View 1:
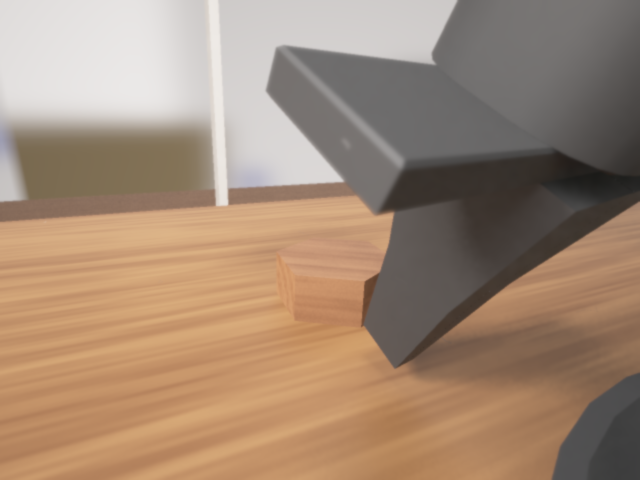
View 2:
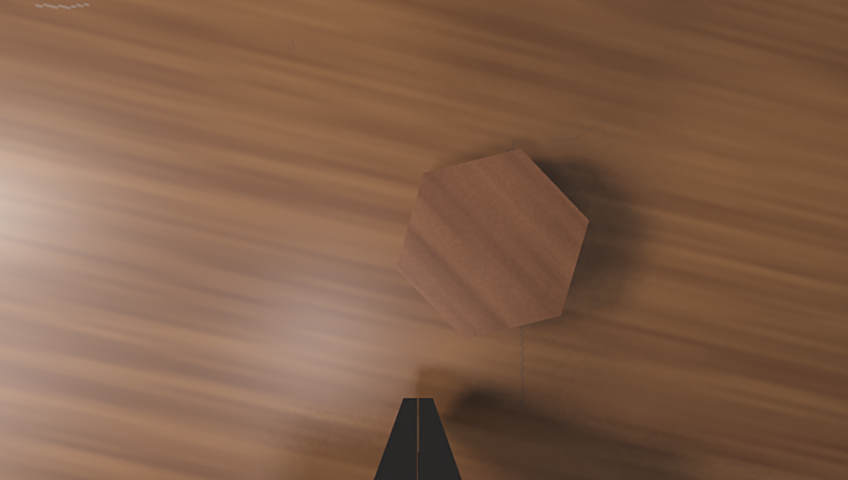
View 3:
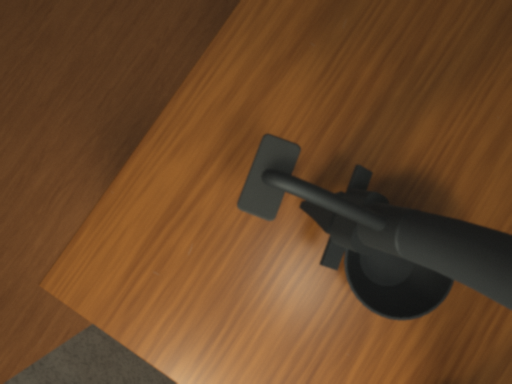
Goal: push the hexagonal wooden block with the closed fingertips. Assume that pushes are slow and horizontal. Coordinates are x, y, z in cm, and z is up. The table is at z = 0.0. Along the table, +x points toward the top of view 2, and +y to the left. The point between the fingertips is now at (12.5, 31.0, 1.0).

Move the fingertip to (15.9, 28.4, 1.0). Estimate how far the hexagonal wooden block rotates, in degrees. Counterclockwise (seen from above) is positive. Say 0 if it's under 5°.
22
